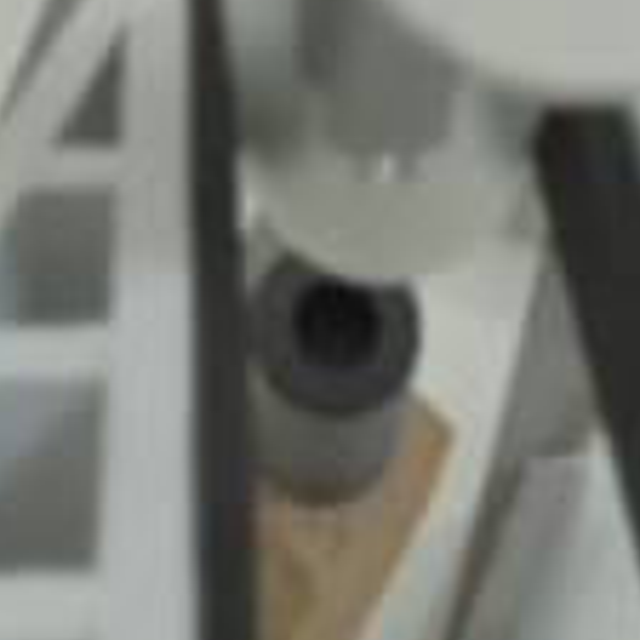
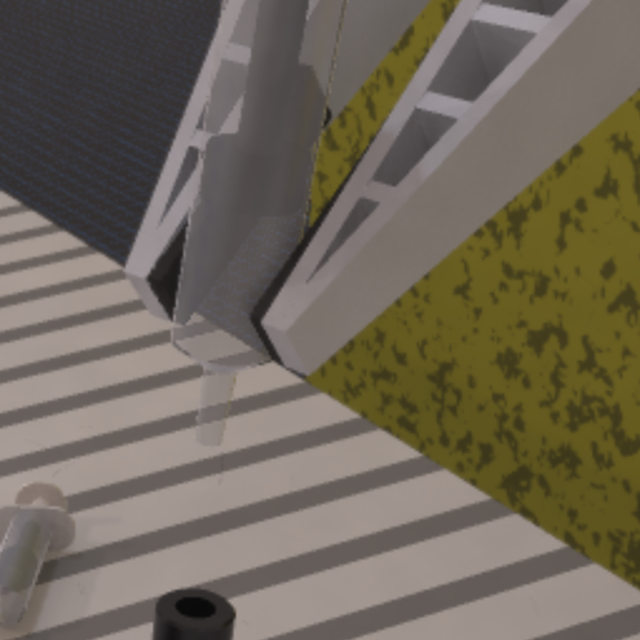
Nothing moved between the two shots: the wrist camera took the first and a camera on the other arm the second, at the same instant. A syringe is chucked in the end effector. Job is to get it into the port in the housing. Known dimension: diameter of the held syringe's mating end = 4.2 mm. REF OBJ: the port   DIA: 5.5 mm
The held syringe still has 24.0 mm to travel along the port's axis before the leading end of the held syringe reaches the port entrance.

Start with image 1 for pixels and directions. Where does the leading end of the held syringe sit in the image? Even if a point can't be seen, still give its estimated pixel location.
(376, 205)
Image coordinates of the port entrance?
(336, 323)
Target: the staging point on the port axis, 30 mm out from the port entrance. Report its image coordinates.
(359, 166)
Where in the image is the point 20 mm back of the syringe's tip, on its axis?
(386, 89)
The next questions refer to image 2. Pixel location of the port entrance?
(195, 607)
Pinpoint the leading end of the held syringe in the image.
(208, 440)
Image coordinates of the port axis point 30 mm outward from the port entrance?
(219, 400)
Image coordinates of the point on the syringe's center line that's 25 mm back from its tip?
(241, 250)
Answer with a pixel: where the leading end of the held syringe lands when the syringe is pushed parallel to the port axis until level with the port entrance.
(189, 603)
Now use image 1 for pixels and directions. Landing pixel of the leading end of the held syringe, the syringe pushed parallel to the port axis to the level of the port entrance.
(355, 325)
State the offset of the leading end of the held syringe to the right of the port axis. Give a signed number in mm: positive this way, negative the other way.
+1.2
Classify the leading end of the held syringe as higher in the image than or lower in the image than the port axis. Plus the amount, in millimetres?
0.1 mm lower
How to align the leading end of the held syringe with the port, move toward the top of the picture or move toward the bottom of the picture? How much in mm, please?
0.1 mm up
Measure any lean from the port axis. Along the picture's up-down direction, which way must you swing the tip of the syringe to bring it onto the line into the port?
Downward
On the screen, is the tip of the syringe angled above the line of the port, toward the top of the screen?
Yes
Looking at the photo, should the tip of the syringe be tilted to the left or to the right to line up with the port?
To the left.
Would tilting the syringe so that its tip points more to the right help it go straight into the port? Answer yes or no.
no
